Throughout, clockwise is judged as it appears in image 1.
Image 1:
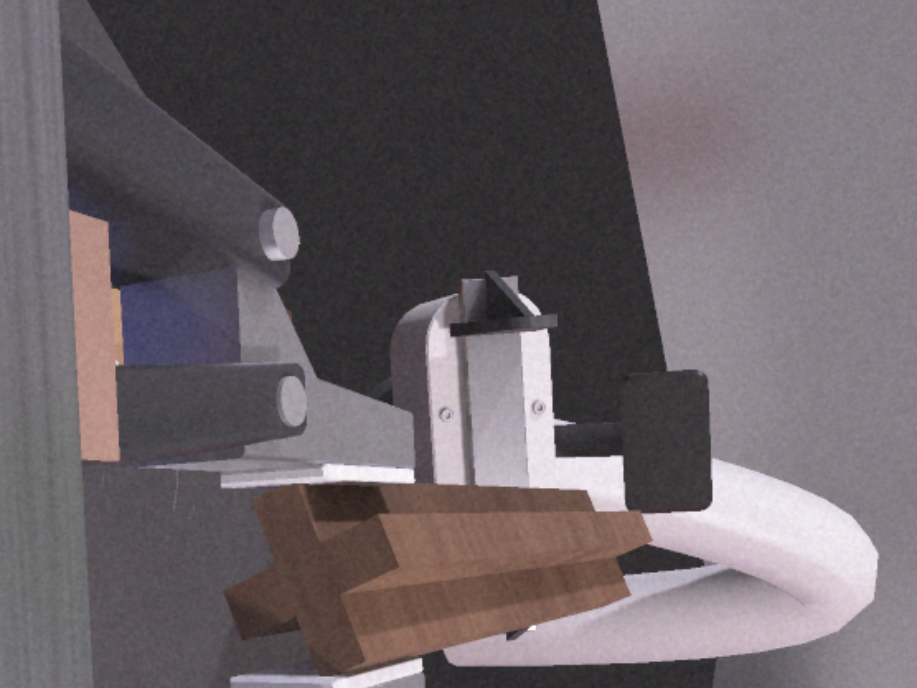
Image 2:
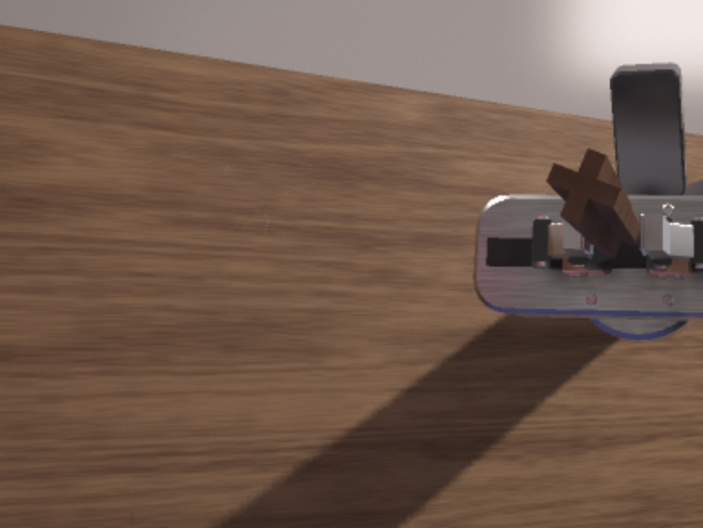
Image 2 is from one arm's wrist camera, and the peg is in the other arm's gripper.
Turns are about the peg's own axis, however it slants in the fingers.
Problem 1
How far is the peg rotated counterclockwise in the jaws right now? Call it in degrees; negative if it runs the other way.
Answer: 21
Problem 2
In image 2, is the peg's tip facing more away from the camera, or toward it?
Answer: Toward
